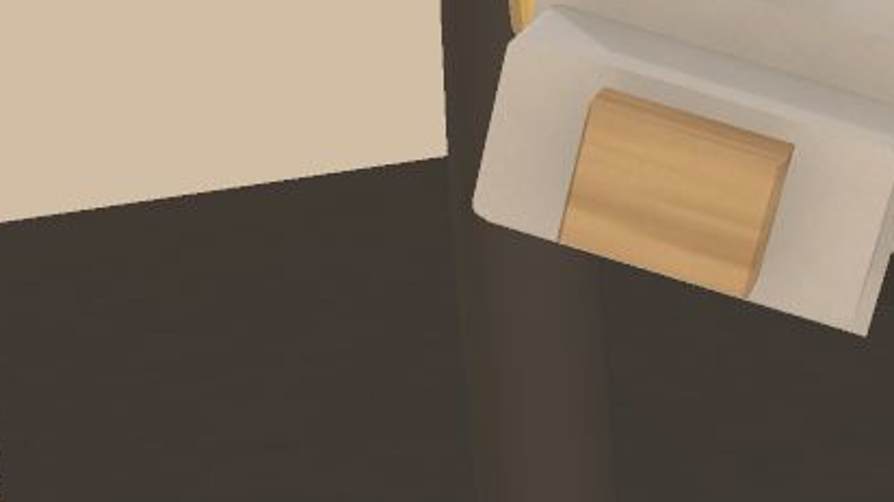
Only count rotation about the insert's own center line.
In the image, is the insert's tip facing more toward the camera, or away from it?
Toward

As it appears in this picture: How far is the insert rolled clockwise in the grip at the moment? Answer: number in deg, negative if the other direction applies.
19.3
